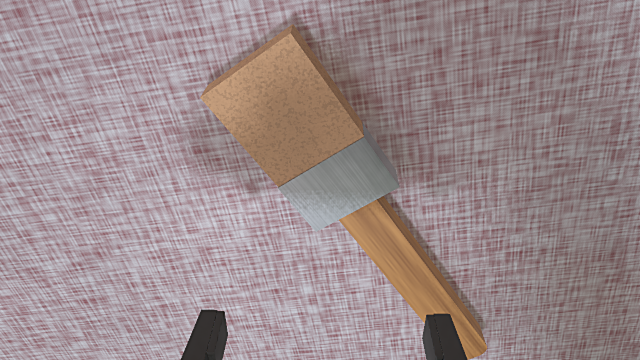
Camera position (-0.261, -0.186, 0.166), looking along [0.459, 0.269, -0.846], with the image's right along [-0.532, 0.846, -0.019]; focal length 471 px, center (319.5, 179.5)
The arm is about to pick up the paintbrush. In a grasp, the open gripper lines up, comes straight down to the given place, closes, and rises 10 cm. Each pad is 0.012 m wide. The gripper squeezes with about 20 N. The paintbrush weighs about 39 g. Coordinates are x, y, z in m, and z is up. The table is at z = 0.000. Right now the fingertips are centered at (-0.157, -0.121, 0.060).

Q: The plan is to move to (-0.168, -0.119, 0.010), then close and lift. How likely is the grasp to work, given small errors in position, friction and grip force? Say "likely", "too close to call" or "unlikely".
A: too close to call

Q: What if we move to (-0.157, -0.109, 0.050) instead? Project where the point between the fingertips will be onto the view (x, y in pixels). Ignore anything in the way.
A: (353, 313)

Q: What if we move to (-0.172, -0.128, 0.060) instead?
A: (333, 288)

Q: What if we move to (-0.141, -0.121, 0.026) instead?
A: (304, 279)

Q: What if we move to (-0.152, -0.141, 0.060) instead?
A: (263, 309)

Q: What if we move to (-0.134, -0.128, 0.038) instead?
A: (279, 304)

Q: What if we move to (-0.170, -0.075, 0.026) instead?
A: (439, 280)

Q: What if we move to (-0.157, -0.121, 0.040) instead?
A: (325, 280)
